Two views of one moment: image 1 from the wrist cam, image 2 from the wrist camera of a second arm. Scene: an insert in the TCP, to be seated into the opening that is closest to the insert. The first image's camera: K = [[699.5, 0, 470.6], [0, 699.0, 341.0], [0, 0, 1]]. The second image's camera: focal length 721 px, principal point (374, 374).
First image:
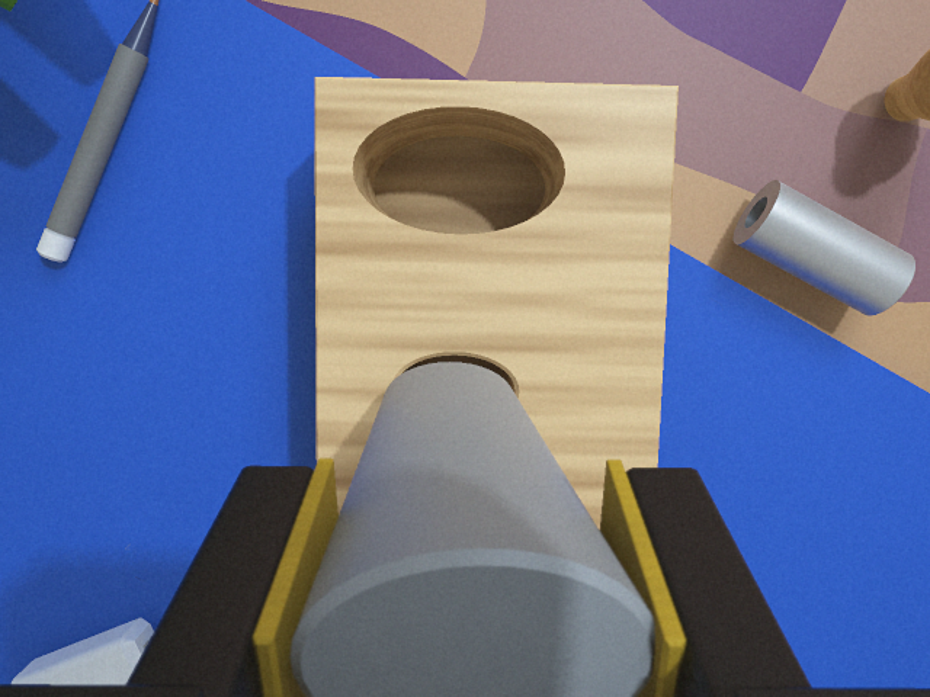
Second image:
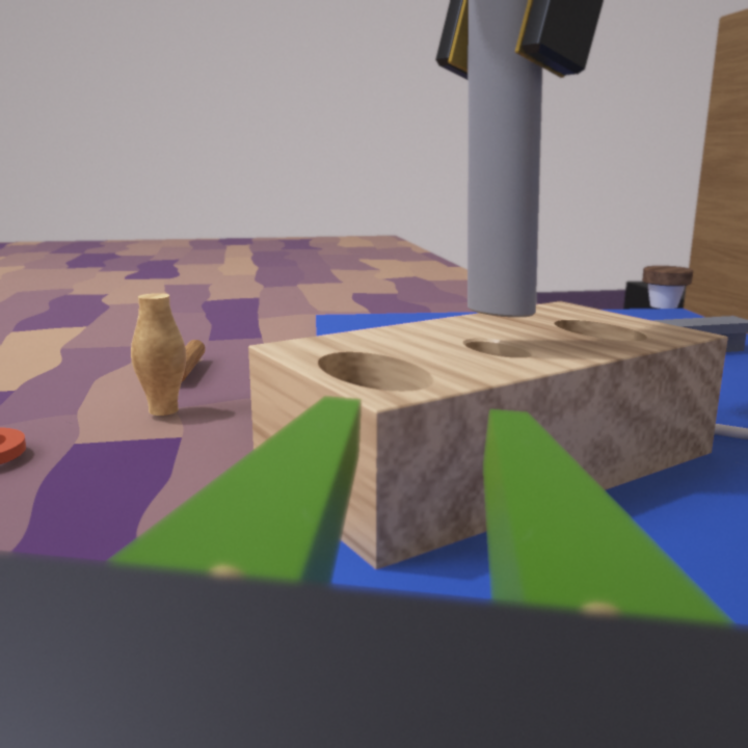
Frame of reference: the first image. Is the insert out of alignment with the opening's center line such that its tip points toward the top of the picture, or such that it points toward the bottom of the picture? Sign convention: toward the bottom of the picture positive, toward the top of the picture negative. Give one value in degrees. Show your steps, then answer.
Tip at (449, 398)
50 mm back along its center line: (456, 460)
If it were straight, that would be at (443, 462)
The difference has a component of 2.5 px toward the top of the picture
At about 6.16 px/mm, that's 2.5 / 6.16 = 0.4 mm
Its rear end leans asin(0.4 / 50) = 0° that way
Answer: 0

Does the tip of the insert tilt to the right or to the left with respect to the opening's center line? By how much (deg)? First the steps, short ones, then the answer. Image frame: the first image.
Tip at (449, 398)
50 mm back along its center line: (456, 460)
If it were straight, that would be at (443, 462)
The difference has a component of 12.8 px to the right
At about 6.35 px/mm, that's 12.8 / 6.35 = 2.0 mm
Its rear end leans asin(2.0 / 50) = 2° that way, so its tip points to the left
Answer: 2° left
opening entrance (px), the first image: (455, 390)
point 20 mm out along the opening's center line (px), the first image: (454, 408)
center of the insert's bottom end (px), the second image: (500, 311)
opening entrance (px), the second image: (497, 347)
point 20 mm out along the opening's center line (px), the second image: (500, 292)
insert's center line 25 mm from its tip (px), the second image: (501, 239)
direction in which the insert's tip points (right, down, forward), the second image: [0.03, 0.97, 0.25]
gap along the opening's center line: 13.5 mm
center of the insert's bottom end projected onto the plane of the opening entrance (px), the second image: (498, 348)
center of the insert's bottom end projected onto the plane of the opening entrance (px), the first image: (450, 387)
